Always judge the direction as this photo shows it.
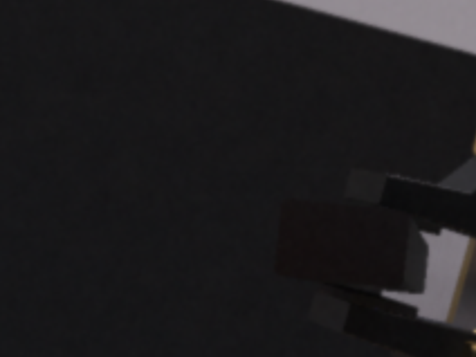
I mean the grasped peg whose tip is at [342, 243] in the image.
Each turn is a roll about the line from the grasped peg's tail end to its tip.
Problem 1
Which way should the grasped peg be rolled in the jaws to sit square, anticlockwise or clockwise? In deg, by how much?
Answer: Clockwise, 10 deg

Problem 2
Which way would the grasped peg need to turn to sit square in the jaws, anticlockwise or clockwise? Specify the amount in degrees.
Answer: Clockwise, 10 deg

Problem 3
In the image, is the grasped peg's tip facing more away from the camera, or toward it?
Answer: Toward
